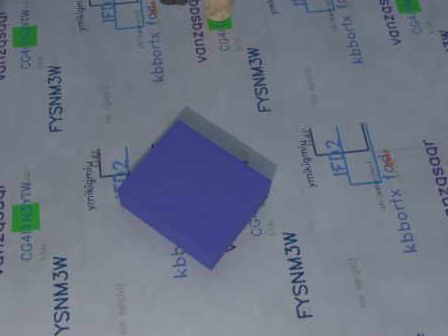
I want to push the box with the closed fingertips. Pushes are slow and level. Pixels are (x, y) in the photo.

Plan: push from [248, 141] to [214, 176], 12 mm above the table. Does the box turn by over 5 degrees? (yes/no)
no
